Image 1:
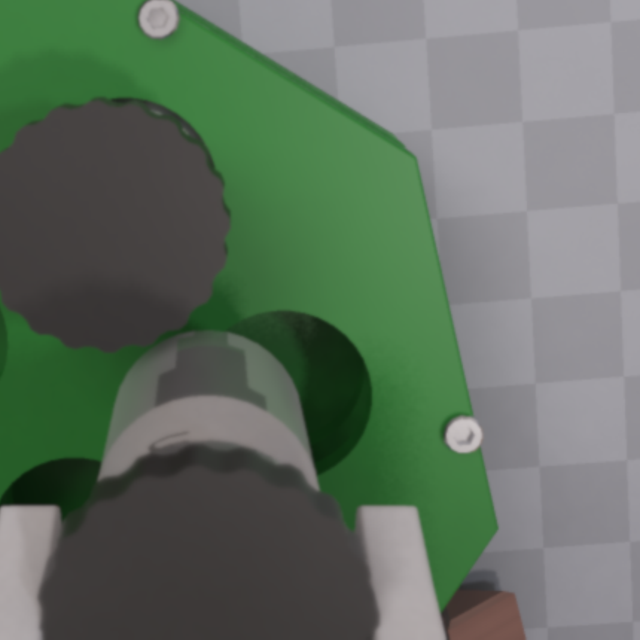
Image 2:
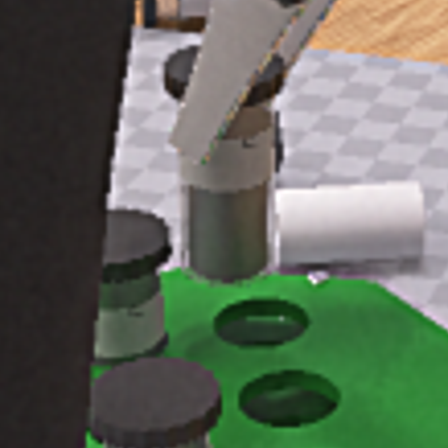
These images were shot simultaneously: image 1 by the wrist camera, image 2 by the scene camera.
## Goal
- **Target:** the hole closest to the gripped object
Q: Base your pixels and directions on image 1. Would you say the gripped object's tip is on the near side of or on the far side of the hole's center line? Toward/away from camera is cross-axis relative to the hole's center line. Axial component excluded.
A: near side

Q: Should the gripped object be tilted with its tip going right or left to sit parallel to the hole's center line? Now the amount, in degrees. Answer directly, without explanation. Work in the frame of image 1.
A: right, 1.7°
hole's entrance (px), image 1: (282, 397)
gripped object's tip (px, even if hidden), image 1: (207, 419)
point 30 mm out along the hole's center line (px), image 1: (287, 459)
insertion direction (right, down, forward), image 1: [0.03, -0.18, 0.98]
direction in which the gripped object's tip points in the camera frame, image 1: [0.00, -0.19, 0.98]
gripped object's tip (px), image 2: (228, 267)
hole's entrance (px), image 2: (261, 322)
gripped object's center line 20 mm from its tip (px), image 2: (227, 207)
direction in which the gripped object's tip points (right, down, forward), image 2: [-0.03, 0.91, 0.41]
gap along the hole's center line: 24.6 mm
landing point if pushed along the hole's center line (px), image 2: (231, 338)
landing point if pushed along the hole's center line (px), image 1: (212, 372)

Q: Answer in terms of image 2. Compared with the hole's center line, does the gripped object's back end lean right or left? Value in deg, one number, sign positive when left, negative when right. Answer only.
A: -1.1

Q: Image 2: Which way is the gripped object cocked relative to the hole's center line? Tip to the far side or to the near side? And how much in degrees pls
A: near side, 1.3°
